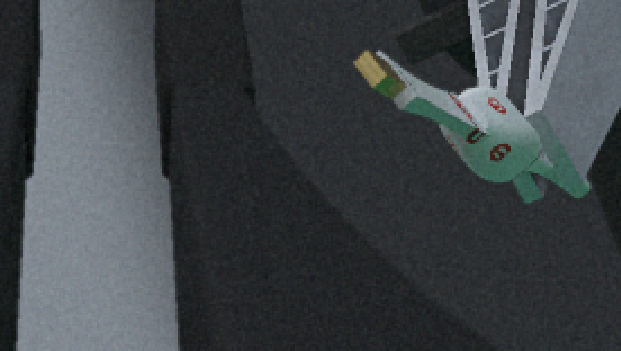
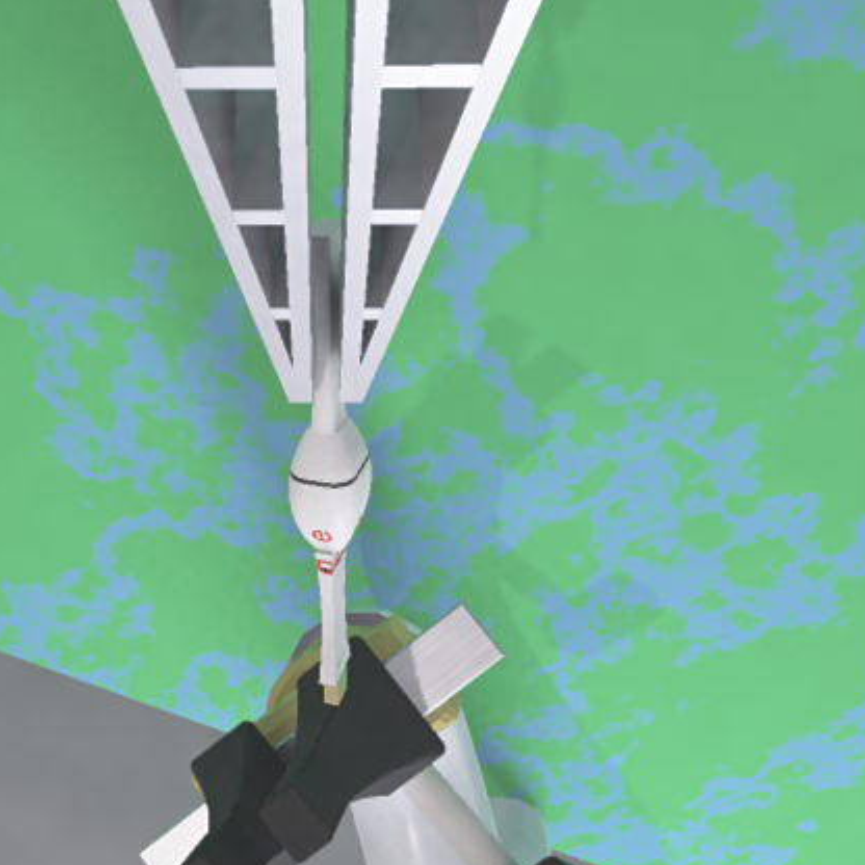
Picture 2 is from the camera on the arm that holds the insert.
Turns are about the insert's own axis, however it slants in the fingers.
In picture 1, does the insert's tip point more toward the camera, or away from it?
Toward
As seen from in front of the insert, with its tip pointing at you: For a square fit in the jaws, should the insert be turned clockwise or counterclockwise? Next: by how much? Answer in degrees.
19° clockwise
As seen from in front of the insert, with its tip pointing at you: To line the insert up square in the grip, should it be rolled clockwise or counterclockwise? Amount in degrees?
19° clockwise
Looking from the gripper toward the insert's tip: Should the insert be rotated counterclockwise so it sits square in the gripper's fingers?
Yes
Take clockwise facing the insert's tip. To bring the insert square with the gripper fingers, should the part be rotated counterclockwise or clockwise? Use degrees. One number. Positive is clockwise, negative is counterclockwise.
19
